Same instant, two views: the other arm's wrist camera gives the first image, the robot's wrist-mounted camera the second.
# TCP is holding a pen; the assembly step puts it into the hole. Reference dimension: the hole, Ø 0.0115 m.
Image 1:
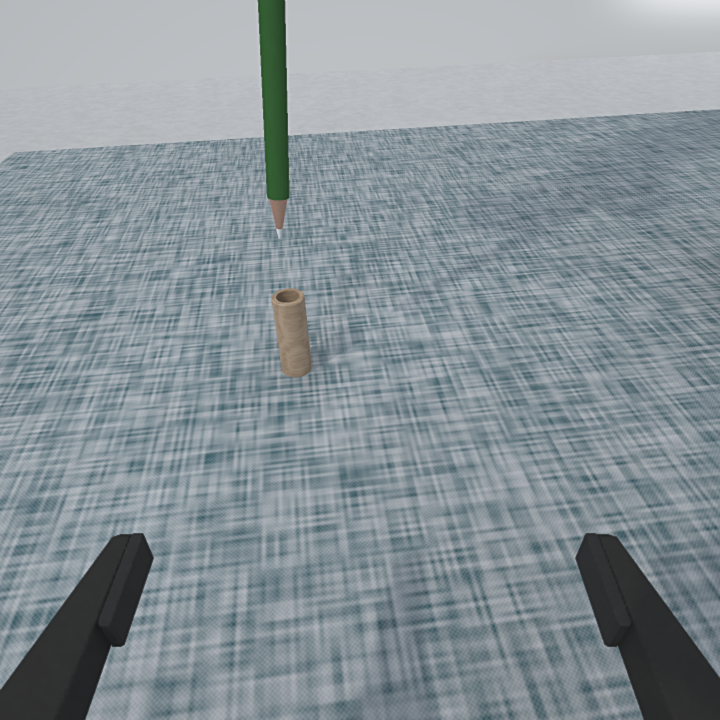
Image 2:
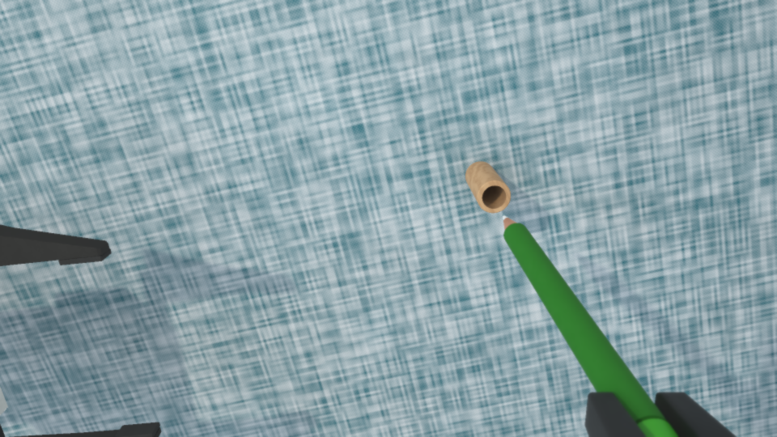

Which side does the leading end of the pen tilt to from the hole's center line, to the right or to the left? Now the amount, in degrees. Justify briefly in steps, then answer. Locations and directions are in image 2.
Leading end at (504, 216)
50 mm back along its center line: (539, 270)
If it were straight, that would be at (532, 260)
The difference has a component of 8.3 px to the right
At about 2.93 px/mm, that's 8.3 / 2.93 = 2.8 mm
Its rear end leans asin(2.8 / 50) = 3° that way, so its leading end points to the left
=> 3° left
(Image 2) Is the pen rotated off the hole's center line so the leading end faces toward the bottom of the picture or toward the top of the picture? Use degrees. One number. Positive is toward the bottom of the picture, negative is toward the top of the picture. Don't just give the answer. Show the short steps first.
Leading end at (504, 216)
50 mm back along its center line: (539, 270)
If it were straight, that would be at (532, 260)
The difference has a component of 10.1 px toward the bottom of the picture
At about 2.73 px/mm, that's 10.1 / 2.73 = 3.7 mm
Its rear end leans asin(3.7 / 50) = 4° that way, so its leading end points toward the top of the picture
=> -4
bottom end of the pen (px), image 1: (279, 238)
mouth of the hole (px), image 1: (287, 296)
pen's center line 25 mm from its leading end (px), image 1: (277, 182)
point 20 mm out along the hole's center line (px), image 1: (283, 259)
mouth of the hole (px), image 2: (494, 197)
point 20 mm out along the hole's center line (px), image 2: (502, 209)
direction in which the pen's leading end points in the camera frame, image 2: [-0.06, -0.37, 0.93]
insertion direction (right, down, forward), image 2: [0.00, -0.30, 0.95]
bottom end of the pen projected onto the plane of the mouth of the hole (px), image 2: (491, 197)
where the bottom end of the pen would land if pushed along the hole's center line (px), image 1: (287, 297)
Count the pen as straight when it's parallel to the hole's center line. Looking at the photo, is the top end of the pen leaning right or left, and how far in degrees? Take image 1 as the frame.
Right, 5°
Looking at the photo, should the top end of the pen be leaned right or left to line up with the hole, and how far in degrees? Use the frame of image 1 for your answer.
Left, 5°
